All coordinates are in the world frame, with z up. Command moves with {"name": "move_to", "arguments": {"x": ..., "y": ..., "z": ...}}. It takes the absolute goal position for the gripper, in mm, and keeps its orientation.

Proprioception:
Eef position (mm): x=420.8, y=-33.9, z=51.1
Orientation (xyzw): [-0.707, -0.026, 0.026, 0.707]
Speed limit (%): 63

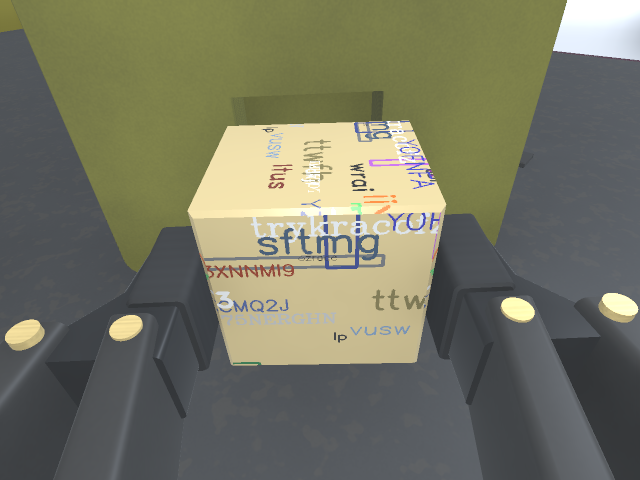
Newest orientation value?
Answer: [-0.707, -0.026, 0.026, 0.707]
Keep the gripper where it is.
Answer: {"name": "move_to", "arguments": {"x": 420.8, "y": -33.9, "z": 51.1}}
